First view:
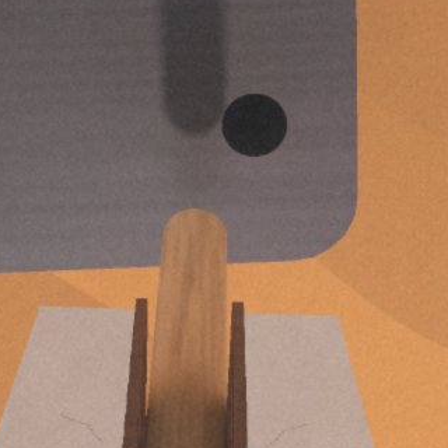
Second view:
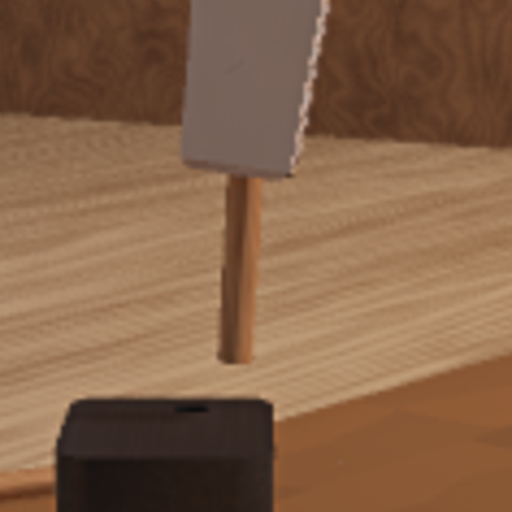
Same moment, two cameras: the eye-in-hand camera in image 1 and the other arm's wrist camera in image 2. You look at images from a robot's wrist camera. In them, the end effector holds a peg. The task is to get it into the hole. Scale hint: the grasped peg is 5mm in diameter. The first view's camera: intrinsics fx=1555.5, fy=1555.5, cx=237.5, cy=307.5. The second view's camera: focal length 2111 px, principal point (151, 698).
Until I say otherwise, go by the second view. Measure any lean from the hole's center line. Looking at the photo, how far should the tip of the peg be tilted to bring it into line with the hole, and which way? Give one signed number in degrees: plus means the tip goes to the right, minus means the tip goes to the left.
3°
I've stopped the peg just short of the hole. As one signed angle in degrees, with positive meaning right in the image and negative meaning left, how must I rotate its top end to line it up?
-3°
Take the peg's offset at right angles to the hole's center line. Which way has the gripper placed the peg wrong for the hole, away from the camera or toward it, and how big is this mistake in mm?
Toward the camera, 5 mm.
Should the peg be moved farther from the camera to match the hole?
Yes
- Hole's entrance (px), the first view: (254, 125)
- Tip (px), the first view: (194, 238)
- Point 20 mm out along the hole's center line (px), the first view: (261, 210)
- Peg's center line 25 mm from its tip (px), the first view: (187, 399)
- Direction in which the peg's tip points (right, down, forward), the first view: [-0.01, -0.45, 0.89]
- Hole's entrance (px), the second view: (191, 408)
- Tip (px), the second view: (235, 360)
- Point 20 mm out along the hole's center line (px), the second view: (190, 272)
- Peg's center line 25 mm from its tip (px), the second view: (245, 183)
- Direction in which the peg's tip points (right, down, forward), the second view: [-0.04, 0.93, 0.37]
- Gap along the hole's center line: 8 mm
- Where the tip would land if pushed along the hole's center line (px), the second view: (234, 417)
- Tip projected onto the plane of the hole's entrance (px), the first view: (195, 202)
